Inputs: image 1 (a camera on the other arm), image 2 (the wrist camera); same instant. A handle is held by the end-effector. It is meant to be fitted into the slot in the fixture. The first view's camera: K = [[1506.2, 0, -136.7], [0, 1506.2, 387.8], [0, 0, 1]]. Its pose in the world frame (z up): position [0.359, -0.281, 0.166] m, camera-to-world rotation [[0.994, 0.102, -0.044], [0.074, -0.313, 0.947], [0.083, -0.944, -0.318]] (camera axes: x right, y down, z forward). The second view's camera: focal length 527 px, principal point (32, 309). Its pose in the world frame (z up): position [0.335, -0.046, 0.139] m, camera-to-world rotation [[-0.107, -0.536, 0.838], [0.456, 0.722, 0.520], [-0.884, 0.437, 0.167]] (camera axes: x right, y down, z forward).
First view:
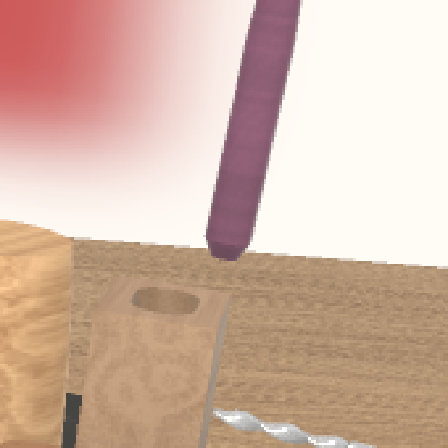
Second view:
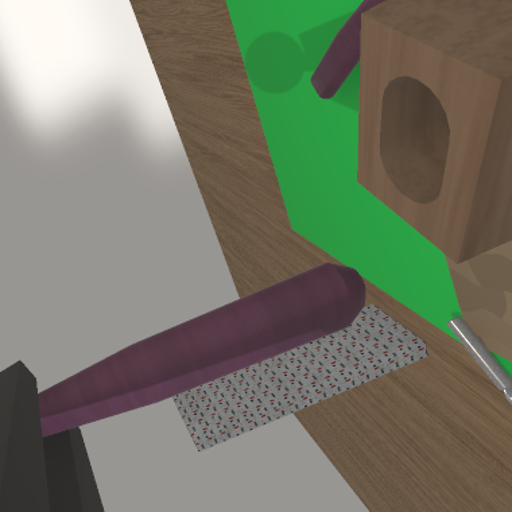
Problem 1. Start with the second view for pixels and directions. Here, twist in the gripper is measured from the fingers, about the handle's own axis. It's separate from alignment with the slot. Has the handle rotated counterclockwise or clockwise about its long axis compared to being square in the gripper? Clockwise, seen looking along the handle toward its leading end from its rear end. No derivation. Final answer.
Clockwise
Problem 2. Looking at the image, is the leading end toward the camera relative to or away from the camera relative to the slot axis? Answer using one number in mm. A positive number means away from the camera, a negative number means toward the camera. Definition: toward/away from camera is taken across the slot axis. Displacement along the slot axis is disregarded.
35.8
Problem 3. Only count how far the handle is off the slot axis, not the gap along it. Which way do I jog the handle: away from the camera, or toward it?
toward
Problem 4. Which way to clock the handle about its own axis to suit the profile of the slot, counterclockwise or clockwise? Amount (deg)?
0 degrees
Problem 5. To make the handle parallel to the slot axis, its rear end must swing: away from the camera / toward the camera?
Toward
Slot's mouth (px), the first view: (165, 300)
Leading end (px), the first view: (224, 255)
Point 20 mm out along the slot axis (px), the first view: (181, 196)
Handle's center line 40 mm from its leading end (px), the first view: (265, 64)
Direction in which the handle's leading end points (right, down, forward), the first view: [-0.13, 0.94, 0.33]
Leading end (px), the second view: (357, 287)
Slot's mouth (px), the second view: (411, 143)
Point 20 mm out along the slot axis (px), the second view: (270, 212)
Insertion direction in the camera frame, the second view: [0.88, -0.44, -0.17]
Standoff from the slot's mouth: 2.1 mm
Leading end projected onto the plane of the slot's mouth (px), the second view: (367, 282)
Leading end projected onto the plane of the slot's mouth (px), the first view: (223, 264)
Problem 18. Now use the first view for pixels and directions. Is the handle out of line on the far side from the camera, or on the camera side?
On the far side from the camera, 38.4 mm.
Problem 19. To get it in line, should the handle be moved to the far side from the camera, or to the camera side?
To the camera side, 38.4 mm.
